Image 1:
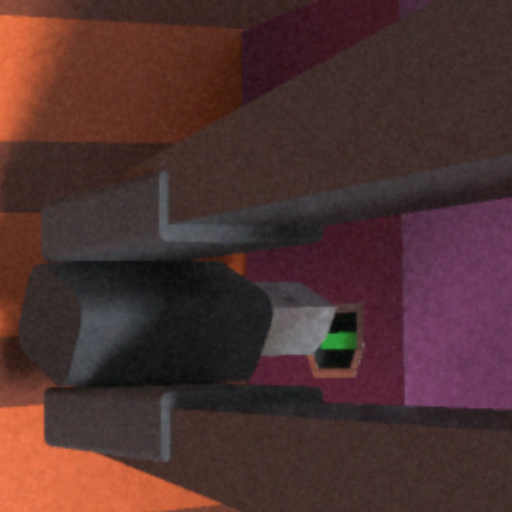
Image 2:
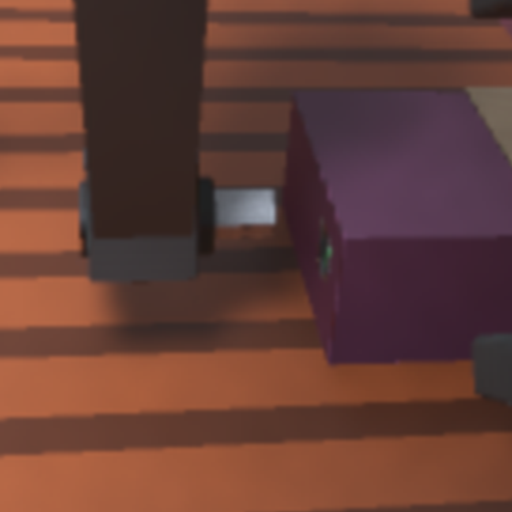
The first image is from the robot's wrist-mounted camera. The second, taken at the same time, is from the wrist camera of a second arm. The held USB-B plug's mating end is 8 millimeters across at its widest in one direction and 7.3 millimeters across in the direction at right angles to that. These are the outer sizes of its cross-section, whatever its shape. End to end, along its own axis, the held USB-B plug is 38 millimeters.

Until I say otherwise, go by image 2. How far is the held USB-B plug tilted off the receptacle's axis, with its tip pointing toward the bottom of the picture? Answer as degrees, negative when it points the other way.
-1

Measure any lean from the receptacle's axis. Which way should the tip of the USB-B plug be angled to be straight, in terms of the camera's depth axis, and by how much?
Away from the camera, 2°

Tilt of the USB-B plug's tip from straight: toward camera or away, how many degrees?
Toward, 2°

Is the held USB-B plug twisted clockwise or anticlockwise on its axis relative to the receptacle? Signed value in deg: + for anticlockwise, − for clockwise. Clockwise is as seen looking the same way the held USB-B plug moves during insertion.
-27

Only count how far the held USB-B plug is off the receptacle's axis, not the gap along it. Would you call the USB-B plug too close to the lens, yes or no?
Yes

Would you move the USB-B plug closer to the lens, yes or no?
No

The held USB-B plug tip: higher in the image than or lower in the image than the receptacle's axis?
Higher

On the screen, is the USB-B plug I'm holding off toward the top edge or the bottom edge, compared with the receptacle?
top

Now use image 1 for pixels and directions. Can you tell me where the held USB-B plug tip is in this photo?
[309, 319]

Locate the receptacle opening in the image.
[333, 341]

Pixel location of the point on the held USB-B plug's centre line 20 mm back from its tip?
[178, 321]

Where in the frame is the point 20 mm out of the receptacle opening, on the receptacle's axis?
[215, 347]

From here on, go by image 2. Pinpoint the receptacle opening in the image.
[324, 253]

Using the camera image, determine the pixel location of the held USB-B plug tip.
[272, 214]

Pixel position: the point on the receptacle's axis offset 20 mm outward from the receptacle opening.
[226, 254]

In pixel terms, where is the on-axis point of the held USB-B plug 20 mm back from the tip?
[173, 217]

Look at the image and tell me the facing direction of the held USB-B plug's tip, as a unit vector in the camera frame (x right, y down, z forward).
[0.99, -0.03, 0.12]

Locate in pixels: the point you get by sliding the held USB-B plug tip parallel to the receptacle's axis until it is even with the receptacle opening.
[325, 214]

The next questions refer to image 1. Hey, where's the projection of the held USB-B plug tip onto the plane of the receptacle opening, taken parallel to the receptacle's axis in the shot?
[373, 316]
